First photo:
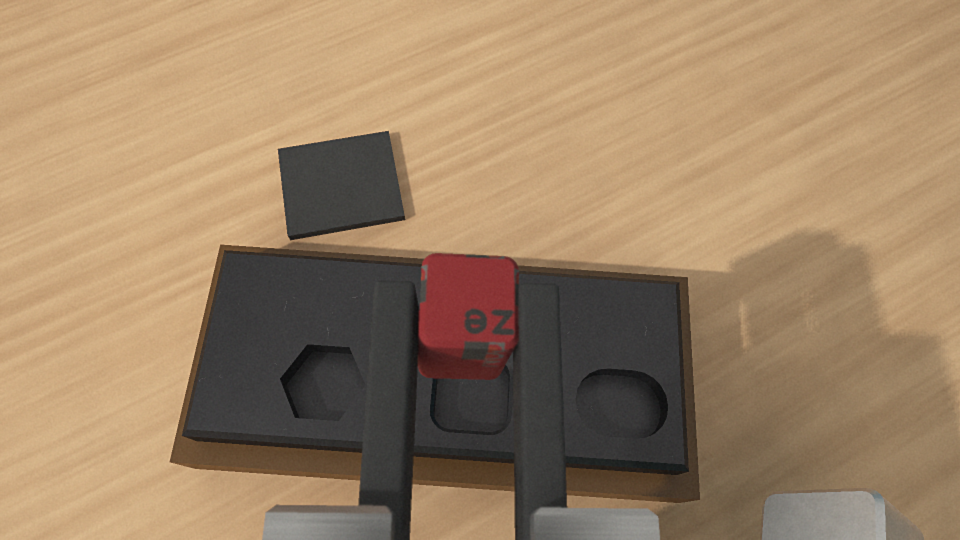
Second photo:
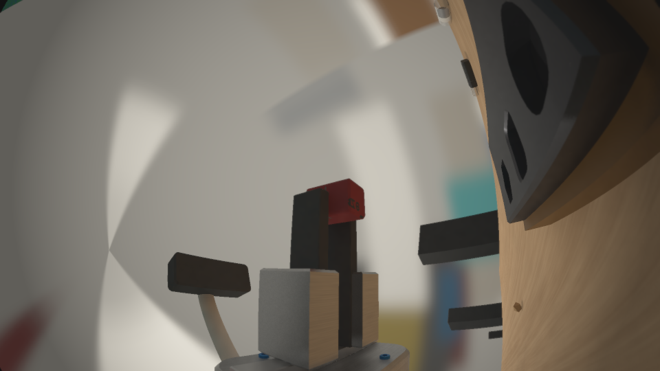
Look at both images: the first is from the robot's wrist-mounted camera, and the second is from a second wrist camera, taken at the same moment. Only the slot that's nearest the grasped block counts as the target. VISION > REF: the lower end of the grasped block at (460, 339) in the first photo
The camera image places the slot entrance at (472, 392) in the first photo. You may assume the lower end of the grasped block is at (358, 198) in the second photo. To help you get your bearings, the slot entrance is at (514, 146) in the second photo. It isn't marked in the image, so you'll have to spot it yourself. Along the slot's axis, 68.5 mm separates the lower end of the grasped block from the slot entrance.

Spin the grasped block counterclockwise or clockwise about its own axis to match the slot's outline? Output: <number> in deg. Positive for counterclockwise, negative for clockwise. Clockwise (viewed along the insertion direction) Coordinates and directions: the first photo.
-3

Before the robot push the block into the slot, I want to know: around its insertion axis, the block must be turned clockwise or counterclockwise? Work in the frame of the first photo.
Clockwise
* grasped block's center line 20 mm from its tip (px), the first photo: (468, 306)
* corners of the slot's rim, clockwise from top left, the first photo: (438, 353), (511, 358), (507, 432), (431, 427)
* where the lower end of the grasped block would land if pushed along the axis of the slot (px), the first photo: (461, 405)
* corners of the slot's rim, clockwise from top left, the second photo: (505, 105), (527, 163), (519, 183), (504, 134)
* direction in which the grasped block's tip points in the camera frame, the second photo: [0.84, -0.20, -0.50]

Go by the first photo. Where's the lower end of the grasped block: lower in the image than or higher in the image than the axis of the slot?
lower

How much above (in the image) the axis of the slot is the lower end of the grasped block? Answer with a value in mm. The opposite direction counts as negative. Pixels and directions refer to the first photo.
-3.7
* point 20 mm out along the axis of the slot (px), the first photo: (473, 376)
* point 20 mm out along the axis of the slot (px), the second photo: (465, 159)

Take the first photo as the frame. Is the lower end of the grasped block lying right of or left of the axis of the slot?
left

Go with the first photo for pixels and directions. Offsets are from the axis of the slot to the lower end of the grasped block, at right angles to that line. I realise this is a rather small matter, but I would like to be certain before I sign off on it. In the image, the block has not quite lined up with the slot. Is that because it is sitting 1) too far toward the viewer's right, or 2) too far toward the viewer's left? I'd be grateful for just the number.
2
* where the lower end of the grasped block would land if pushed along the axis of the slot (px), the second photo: (517, 159)

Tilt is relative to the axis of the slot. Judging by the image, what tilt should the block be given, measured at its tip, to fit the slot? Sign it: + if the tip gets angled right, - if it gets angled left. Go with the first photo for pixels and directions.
4°

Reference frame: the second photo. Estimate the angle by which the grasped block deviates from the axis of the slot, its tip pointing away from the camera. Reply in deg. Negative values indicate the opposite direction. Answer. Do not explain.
4

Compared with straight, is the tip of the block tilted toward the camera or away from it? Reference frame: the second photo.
The tip is tilted 4° away from the camera.
